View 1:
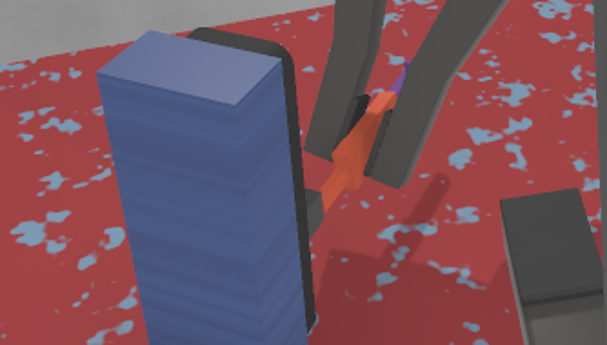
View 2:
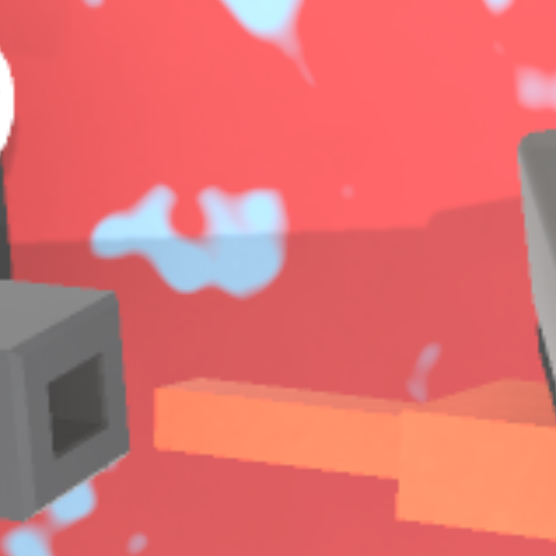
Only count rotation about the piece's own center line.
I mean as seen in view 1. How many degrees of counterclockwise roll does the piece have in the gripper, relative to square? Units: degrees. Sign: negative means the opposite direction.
22
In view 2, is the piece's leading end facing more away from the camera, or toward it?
Away
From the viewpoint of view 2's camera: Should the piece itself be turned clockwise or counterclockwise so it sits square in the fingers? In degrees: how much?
22° counterclockwise
